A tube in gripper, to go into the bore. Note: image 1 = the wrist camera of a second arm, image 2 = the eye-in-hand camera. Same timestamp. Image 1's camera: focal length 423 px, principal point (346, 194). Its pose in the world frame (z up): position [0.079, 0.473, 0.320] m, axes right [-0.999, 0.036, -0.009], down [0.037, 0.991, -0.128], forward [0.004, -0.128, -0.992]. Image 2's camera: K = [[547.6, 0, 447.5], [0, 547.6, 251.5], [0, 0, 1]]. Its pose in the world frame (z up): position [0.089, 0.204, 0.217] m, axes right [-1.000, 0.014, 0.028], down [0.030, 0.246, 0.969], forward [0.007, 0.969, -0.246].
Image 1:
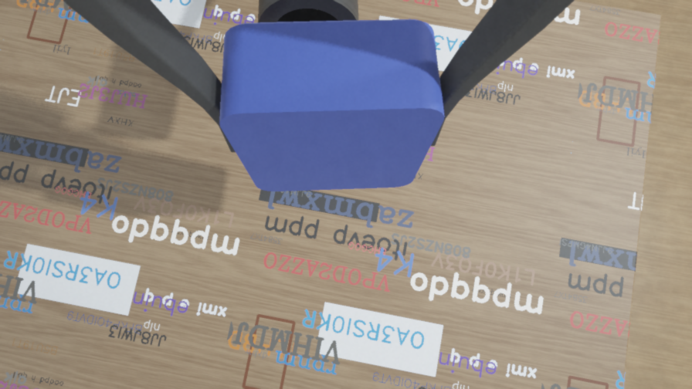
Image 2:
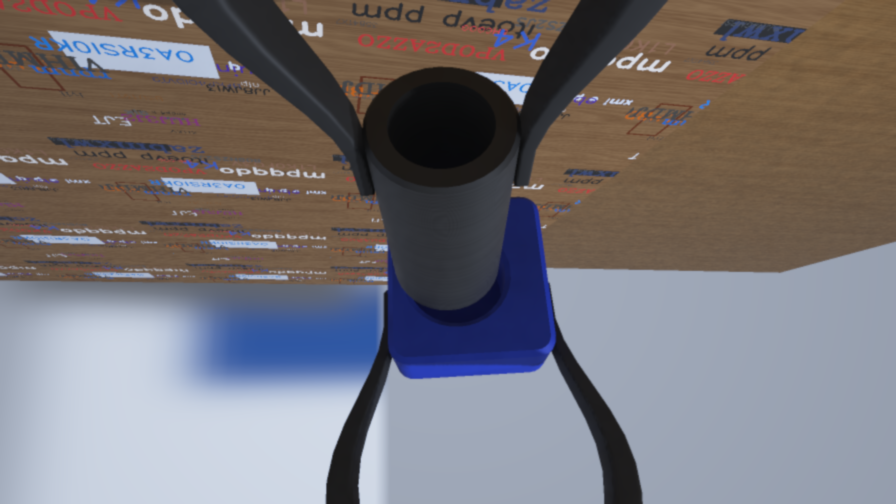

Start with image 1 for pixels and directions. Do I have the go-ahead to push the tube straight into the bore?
No. Shift the tube 3 mm right and 2 mm to the far side. Then push it straight in.
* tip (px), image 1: (309, 33)
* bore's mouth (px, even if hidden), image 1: (319, 81)
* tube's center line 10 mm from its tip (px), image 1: (309, 11)
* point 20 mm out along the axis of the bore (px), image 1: (318, 34)
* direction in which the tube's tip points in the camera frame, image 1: [0.03, 0.95, -0.32]
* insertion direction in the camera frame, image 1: [0.04, 0.95, -0.30]
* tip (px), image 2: (446, 260)
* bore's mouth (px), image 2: (456, 273)
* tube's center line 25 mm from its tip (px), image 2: (445, 227)
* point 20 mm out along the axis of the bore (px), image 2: (455, 253)
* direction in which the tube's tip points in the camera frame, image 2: [0.01, 0.43, 0.90]
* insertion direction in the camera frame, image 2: [0.02, 0.41, 0.91]
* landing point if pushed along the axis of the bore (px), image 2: (447, 279)
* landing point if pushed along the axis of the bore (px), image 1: (309, 78)
